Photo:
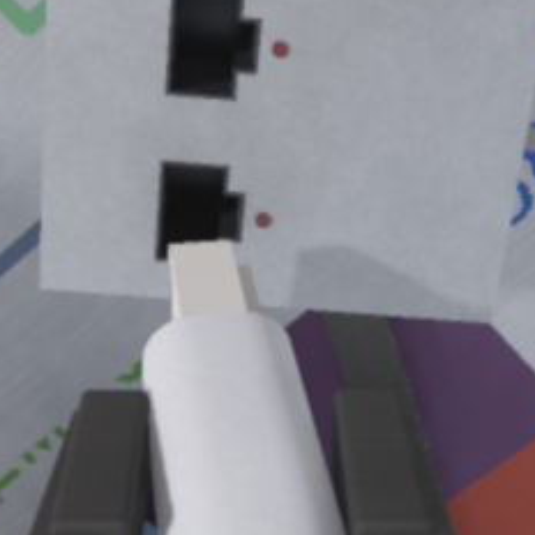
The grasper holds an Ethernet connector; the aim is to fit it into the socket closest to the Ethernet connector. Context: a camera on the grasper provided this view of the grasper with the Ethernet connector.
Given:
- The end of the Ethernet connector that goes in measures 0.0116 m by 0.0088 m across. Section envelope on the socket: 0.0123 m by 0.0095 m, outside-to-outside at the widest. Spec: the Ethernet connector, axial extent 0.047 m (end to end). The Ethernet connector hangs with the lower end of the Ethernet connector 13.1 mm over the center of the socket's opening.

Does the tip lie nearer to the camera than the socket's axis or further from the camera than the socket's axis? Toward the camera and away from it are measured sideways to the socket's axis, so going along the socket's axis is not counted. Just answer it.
Further

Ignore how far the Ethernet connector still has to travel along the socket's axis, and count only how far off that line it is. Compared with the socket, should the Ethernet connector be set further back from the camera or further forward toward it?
Further forward

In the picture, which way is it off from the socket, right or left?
right

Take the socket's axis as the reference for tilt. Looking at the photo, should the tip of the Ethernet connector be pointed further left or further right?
It should be pointed further right.

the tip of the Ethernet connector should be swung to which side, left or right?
right

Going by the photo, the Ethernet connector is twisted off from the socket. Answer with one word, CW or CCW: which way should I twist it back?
CW

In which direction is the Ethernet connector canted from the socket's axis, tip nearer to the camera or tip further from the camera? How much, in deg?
8° nearer

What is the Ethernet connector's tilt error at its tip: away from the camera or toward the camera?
The tip is off by 8° toward the camera.

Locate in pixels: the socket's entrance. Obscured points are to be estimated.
(191, 213)

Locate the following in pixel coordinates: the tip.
(199, 285)

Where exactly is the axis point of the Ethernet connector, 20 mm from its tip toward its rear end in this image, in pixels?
(222, 404)

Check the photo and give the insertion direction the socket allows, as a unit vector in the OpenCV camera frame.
[0.00, -0.37, 0.93]

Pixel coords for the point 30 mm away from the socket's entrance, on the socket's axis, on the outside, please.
(178, 337)

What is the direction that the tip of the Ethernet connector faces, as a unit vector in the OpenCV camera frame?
[-0.14, -0.49, 0.86]

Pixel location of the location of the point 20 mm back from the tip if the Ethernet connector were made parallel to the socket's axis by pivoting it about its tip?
(192, 381)

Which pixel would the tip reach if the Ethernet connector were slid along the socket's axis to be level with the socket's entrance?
(203, 236)
